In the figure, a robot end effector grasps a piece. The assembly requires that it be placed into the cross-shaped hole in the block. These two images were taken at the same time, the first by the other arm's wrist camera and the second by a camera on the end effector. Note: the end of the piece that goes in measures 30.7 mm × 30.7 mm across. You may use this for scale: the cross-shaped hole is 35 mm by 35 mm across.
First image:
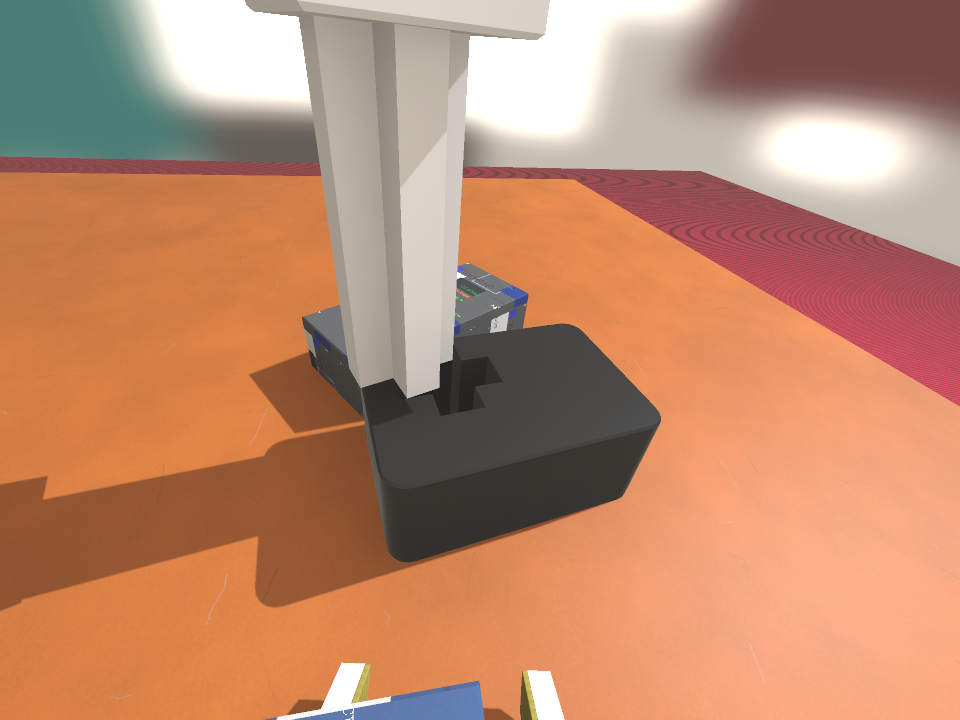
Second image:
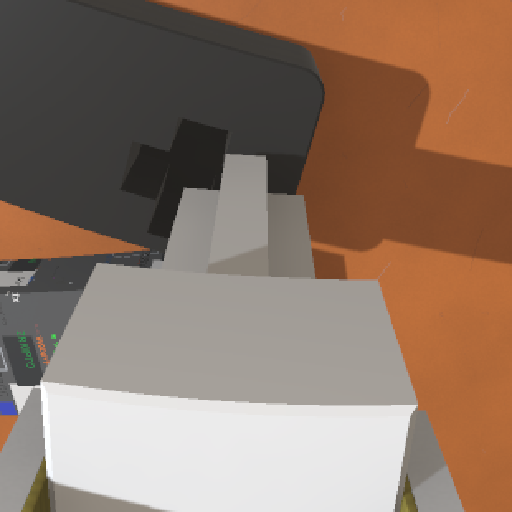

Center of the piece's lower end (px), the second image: x=242, y=210
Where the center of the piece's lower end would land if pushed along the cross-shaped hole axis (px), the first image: x=403, y=383
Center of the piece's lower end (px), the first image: x=402, y=363
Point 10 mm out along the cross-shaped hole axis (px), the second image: x=185, y=196
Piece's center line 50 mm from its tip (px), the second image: x=237, y=296
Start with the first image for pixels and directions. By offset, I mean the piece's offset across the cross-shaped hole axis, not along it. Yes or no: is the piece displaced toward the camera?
Yes
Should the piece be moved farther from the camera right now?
Yes
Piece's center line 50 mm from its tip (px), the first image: x=395, y=202
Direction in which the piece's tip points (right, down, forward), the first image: [-0.08, 0.79, 0.61]
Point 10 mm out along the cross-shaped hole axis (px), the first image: x=448, y=352
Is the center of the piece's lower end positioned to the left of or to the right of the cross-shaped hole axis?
Left
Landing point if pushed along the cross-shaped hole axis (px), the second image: x=243, y=199
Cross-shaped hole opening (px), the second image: x=188, y=183
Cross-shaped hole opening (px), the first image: x=447, y=376
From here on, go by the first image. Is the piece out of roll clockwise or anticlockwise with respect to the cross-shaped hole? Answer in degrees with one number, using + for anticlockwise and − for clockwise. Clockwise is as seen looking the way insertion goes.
12
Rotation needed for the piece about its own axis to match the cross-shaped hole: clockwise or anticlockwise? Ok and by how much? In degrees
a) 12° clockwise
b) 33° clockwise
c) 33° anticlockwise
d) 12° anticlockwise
a
